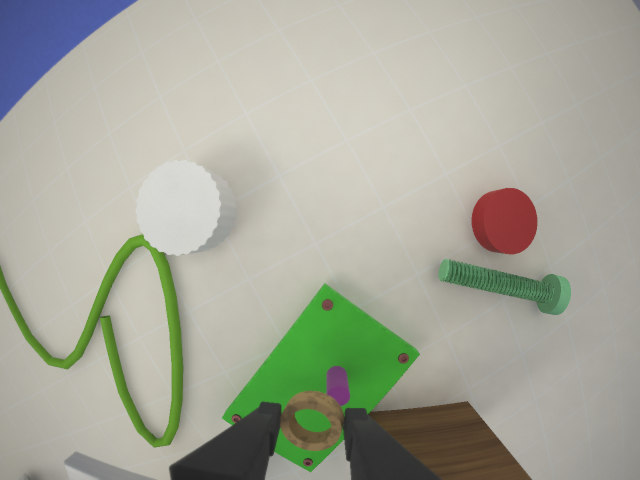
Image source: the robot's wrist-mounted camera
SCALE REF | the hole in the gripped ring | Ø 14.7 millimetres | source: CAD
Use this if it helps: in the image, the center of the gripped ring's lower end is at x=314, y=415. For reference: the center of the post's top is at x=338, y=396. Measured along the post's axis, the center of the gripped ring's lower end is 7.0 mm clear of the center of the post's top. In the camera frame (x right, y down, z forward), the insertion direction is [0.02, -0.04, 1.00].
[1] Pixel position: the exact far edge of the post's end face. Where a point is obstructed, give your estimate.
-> x=338, y=406
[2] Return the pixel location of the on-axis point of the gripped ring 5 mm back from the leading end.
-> x=311, y=423
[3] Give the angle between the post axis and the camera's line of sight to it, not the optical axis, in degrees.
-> 28
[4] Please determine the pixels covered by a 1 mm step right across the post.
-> 2.7
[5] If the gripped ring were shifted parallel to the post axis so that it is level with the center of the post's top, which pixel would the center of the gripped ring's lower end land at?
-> x=315, y=406
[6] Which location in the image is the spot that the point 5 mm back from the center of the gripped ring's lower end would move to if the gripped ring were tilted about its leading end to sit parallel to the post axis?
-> x=314, y=423
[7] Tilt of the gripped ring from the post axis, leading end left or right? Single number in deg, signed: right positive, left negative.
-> 10
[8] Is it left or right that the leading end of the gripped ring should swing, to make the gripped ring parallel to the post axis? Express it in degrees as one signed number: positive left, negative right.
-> 10
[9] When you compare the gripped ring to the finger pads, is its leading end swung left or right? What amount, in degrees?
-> 10 degrees right
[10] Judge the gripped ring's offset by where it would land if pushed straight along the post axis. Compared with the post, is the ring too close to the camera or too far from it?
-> Too far
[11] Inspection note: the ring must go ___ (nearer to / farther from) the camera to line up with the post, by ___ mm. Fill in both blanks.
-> Nearer to, 4.2 mm
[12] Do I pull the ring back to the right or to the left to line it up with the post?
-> right
